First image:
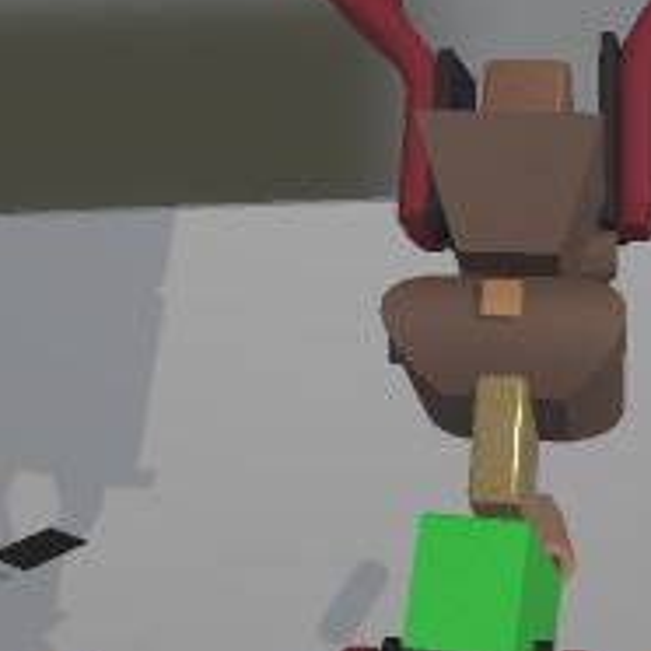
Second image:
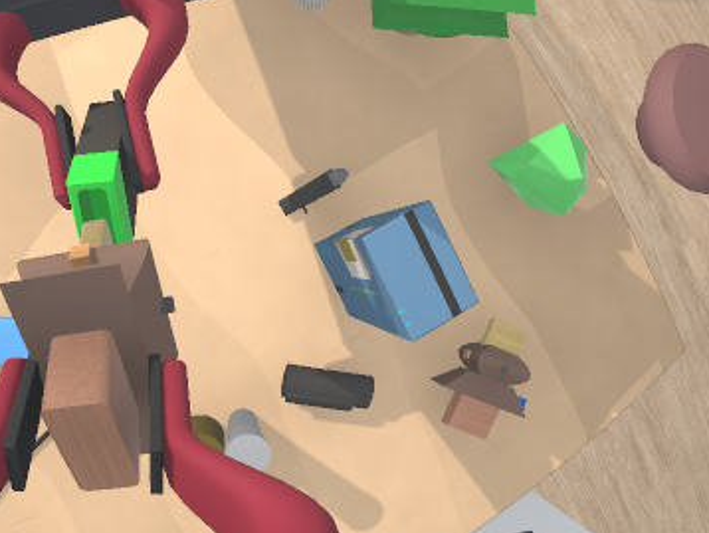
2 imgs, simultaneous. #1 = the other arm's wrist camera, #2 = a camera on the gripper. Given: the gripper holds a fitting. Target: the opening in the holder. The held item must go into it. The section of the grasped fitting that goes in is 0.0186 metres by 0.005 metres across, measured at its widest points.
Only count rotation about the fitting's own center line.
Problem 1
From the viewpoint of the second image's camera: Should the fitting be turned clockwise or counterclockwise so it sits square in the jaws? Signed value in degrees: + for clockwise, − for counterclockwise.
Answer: 11
